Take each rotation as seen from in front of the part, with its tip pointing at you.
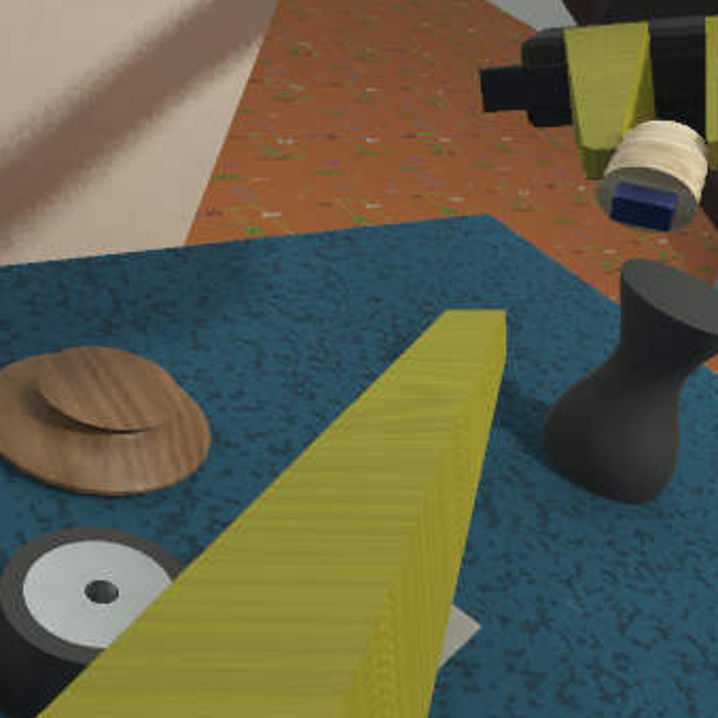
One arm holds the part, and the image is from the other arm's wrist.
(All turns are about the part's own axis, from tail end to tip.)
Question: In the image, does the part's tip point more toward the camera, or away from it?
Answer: Toward
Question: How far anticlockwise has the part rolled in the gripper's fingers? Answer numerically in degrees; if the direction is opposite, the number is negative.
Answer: -15.4
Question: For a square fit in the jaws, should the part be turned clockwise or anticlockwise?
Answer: Anticlockwise
